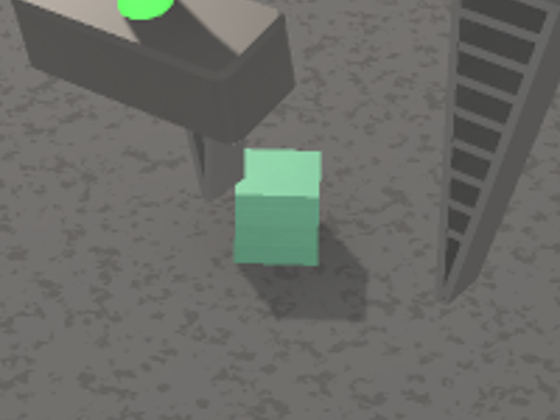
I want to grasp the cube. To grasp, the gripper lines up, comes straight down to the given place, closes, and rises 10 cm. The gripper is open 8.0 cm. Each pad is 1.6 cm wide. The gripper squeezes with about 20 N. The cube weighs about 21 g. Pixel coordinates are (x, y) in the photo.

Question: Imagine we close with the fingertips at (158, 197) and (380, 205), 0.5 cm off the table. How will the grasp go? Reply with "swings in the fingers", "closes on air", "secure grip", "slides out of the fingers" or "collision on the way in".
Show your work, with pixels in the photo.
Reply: Way in: clear.
The fingers overlap it by 2.4 cm from their tips.
Width at the pads: 2.8 cm
Once gripped, the pads press on it head-on.
Weight: about 21 g
Center of mass: (277, 206), 1.3 cm horizontally from the middle of where it's gripped
The pads can hold that.
Answer: secure grip
